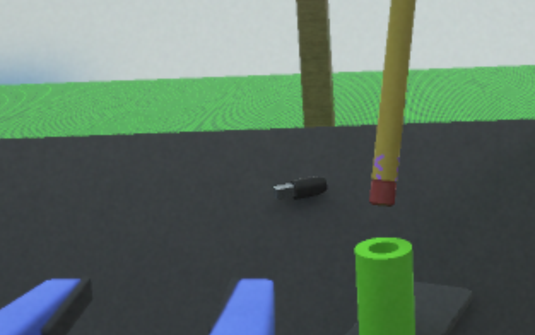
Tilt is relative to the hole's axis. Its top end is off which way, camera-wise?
Away from the camera.
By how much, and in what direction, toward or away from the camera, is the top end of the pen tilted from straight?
15° away from the camera
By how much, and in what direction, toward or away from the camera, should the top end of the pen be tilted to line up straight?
15° toward the camera
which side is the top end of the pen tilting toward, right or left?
right
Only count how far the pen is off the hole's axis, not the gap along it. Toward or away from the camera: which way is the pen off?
Away from the camera
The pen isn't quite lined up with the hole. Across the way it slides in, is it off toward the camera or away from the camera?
away
